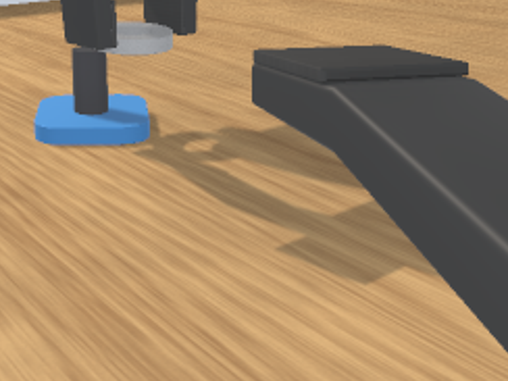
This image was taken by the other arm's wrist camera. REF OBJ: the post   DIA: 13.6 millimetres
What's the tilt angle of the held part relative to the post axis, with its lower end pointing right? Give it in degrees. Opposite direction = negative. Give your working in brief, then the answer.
Lower end at (130, 45)
10 mm back along its center line: (131, 19)
If it were straight, that would be at (130, 19)
The difference has a component of 1.0 px right
At about 2.64 px/mm, that's 1.0 / 2.64 = 0.4 mm
Its back end leans asin(0.4 / 10) = 2° that way, so its lower end points left
Answer: -2
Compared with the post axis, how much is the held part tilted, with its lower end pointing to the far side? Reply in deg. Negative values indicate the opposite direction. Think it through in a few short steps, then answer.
If it were straight, the held part would be seen about 79° from end-on
It's seen about 77° from end-on
Its back end leans 79 - 77 = 2° to the near side, so its lower end points to the far side
Answer: 2
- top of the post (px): (88, 48)
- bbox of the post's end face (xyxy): [71, 45, 106, 52]
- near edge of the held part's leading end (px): (132, 55)
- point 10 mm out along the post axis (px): (87, 23)
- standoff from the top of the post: 2.2 mm
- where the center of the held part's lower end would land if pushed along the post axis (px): (131, 51)
